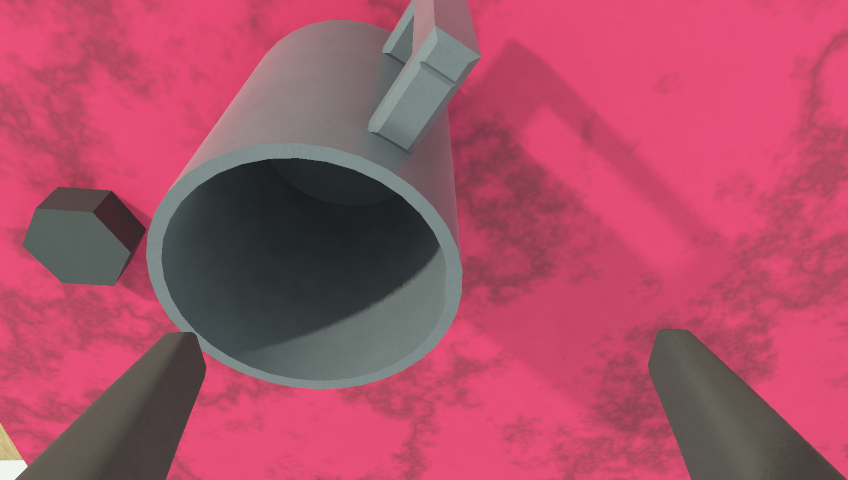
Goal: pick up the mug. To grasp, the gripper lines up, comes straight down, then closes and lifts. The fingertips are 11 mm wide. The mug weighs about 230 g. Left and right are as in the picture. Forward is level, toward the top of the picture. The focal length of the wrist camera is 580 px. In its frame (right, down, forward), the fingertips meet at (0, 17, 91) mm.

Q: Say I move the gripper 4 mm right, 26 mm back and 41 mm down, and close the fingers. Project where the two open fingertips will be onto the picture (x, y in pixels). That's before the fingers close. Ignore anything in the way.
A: (296, 304) and (590, 302)

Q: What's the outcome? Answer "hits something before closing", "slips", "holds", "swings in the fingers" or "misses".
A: misses

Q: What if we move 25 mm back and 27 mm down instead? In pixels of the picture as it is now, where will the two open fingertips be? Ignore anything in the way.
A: (265, 341) and (586, 339)

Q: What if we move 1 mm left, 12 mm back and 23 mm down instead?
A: (244, 309) and (595, 307)

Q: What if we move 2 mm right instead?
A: (214, 351) and (665, 348)
